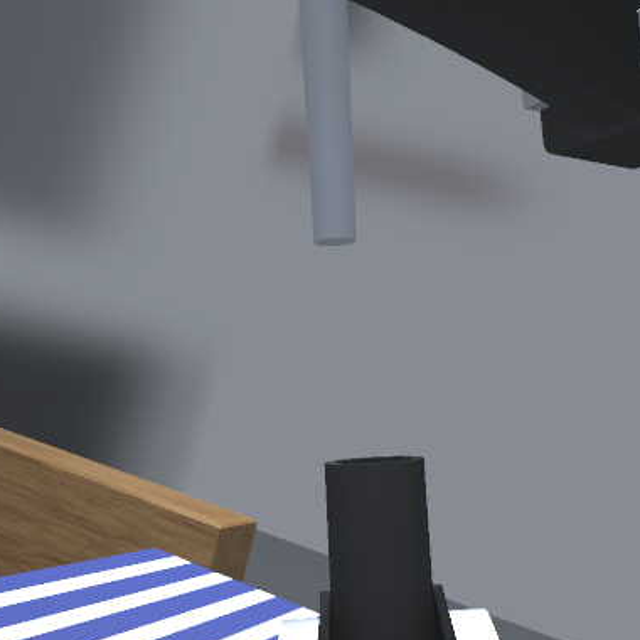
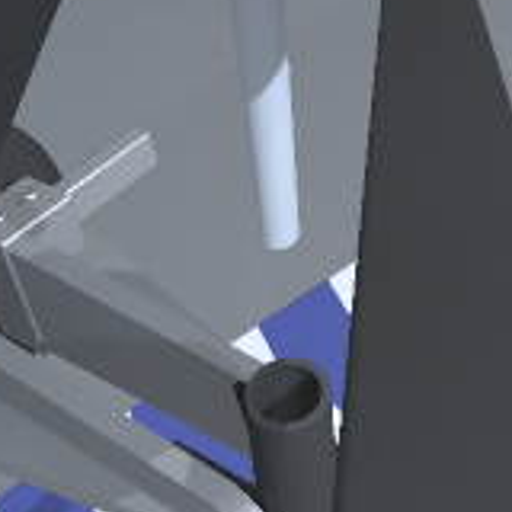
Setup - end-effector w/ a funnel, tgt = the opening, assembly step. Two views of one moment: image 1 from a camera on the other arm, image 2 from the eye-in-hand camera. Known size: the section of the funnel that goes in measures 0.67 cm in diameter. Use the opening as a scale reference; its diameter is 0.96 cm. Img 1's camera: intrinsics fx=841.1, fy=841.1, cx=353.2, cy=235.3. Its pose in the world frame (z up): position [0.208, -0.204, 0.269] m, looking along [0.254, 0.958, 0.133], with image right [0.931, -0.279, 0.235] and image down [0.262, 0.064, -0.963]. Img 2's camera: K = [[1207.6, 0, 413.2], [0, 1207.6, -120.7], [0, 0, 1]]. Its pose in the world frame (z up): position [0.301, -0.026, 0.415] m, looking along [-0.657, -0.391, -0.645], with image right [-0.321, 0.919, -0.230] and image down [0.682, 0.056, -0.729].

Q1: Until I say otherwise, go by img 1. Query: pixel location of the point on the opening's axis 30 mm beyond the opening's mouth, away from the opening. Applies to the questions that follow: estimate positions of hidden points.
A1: [360, 220]
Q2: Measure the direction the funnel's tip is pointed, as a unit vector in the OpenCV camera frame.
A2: [0.05, 0.98, -0.19]
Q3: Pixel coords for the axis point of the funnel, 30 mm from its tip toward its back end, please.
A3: [323, 19]
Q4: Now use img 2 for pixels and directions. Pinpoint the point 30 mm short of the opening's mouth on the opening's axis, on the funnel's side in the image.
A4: [272, 241]
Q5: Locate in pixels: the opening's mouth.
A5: [287, 393]
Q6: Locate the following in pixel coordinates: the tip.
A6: [278, 233]
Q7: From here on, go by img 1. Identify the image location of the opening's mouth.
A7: [374, 460]
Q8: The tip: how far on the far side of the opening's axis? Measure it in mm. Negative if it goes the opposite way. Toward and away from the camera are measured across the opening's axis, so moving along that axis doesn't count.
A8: -2
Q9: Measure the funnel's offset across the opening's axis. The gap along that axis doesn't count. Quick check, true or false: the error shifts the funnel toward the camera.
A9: True
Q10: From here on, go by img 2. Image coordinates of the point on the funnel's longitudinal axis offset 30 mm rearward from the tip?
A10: [261, 54]
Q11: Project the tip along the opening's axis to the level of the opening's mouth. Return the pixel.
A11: [291, 368]
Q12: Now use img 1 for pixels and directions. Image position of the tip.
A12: [335, 242]
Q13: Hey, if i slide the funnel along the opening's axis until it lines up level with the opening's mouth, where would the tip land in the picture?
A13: [346, 463]
